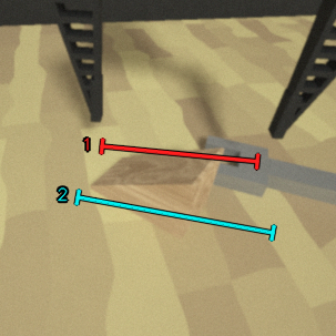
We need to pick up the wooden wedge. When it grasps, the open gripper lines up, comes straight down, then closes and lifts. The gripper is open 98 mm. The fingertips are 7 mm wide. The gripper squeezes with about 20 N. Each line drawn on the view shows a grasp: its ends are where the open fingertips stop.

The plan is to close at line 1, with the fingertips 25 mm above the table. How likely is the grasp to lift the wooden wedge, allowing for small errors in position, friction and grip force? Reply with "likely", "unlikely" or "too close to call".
unlikely
